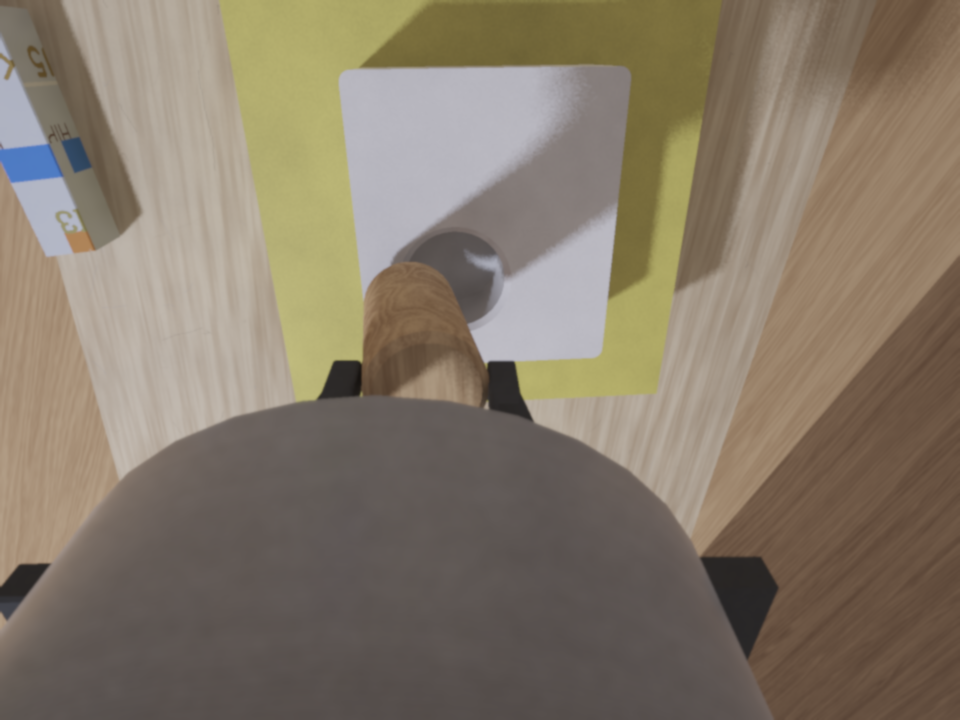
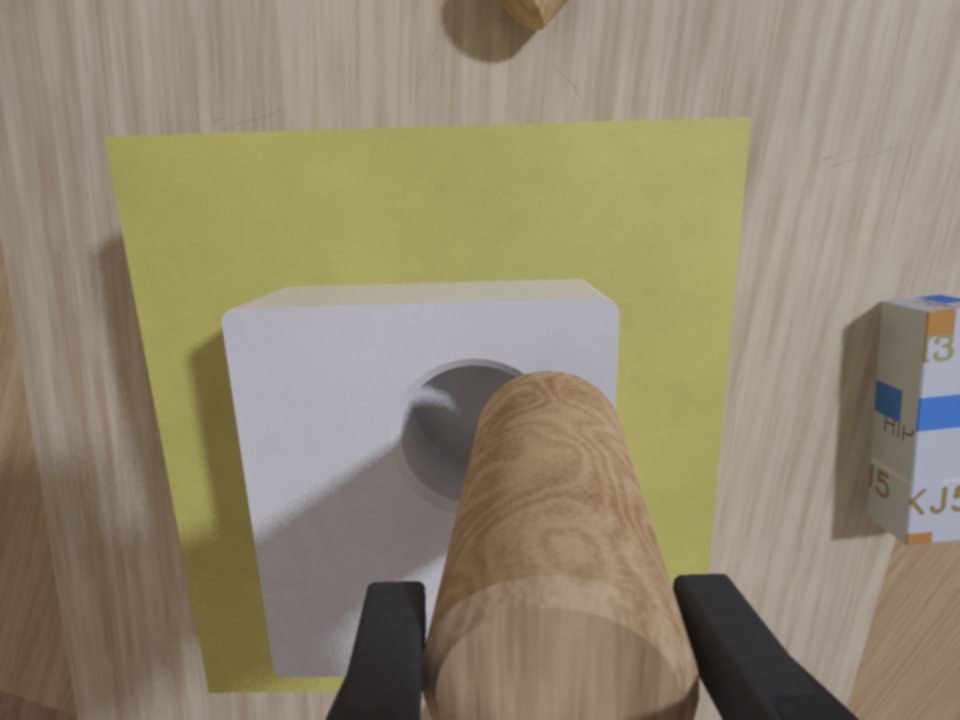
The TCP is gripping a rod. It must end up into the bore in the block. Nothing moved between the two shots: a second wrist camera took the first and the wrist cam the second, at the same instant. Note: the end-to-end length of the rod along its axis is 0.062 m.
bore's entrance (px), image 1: (455, 282)
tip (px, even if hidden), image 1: (409, 304)
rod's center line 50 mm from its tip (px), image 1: (422, 371)
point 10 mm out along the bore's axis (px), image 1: (456, 294)
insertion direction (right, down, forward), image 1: [-0.07, -0.48, 0.88]
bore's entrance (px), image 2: (474, 440)
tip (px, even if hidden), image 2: (548, 433)
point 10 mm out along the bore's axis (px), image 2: (473, 459)
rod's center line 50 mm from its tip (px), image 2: (553, 618)
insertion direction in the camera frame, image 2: [0.01, -0.26, 0.96]
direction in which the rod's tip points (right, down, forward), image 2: [0.10, -0.32, 0.94]
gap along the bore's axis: 7.0 mm
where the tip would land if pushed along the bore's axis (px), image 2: (544, 421)
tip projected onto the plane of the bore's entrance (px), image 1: (409, 296)
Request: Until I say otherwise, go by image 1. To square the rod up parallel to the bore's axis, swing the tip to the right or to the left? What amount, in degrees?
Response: right, 6°
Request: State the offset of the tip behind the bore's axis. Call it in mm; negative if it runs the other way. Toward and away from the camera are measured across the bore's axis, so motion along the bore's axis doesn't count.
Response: 4.5
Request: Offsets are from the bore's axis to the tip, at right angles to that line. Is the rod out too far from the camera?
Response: Yes
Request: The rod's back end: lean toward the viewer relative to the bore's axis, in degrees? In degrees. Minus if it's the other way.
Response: 4
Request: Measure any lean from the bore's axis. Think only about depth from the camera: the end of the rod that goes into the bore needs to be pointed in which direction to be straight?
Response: Toward the camera
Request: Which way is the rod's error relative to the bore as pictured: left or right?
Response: Left
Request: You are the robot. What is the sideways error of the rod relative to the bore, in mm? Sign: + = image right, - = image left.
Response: -15.0 mm
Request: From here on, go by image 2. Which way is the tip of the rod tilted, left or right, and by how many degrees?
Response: Right, 6 degrees
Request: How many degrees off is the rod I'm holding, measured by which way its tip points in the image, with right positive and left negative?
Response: 6°
